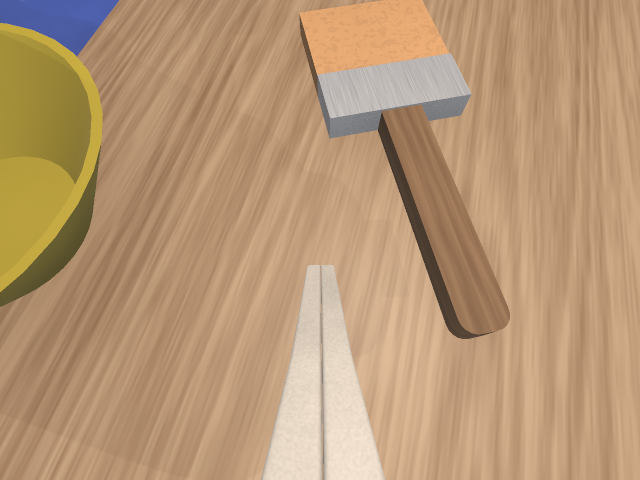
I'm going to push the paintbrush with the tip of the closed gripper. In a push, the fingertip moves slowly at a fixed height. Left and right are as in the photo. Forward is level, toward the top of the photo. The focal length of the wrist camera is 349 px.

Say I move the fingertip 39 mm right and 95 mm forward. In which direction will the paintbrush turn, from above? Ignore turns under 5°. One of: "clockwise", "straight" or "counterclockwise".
straight
